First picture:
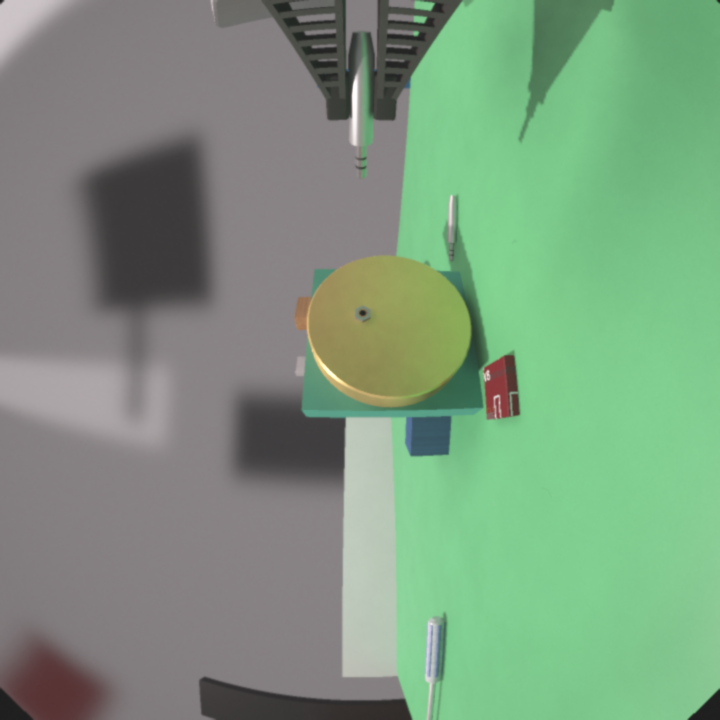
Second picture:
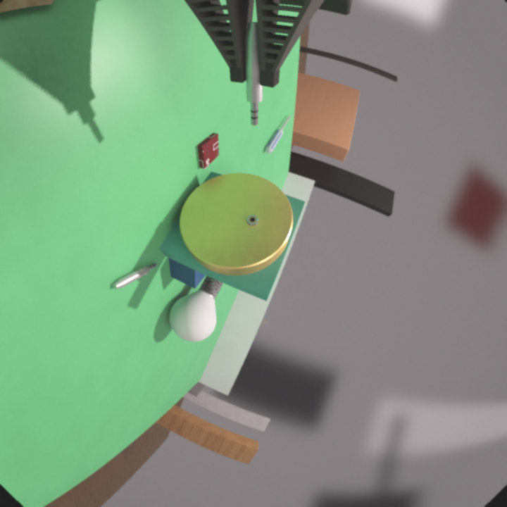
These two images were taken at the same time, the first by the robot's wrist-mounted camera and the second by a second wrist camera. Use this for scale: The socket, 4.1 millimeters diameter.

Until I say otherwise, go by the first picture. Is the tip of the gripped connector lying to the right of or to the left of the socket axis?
Left

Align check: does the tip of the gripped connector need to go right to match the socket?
Yes

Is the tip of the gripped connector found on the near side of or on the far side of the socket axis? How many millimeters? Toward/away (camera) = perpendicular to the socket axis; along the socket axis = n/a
0.0 mm

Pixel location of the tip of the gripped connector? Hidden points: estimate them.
[361, 177]

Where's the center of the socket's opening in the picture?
[362, 313]

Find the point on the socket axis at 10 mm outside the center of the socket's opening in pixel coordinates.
[362, 303]

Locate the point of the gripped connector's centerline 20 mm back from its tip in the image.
[361, 124]

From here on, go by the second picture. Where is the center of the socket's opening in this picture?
[252, 219]

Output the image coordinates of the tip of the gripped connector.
[254, 124]

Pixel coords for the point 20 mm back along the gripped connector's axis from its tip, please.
[254, 87]

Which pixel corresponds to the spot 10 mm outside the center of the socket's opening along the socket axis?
[252, 212]

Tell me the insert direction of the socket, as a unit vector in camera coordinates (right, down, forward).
[0.00, 0.44, 0.90]

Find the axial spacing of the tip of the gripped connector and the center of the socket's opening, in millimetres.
87.5

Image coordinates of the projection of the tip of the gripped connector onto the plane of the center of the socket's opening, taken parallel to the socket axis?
[253, 220]

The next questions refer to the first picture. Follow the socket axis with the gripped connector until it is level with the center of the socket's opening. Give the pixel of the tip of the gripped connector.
[360, 313]
